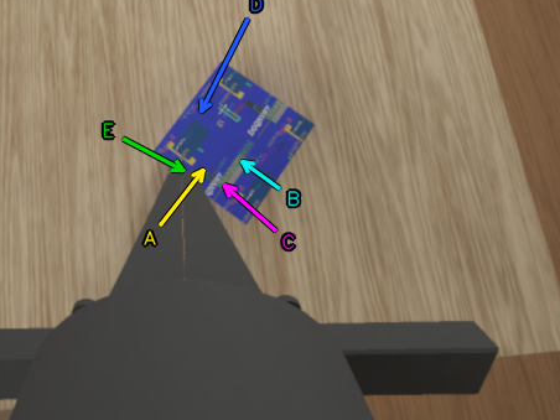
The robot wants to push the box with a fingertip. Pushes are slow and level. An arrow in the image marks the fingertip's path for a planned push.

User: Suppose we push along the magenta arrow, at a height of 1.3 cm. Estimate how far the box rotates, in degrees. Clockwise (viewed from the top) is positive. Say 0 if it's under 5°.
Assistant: 15
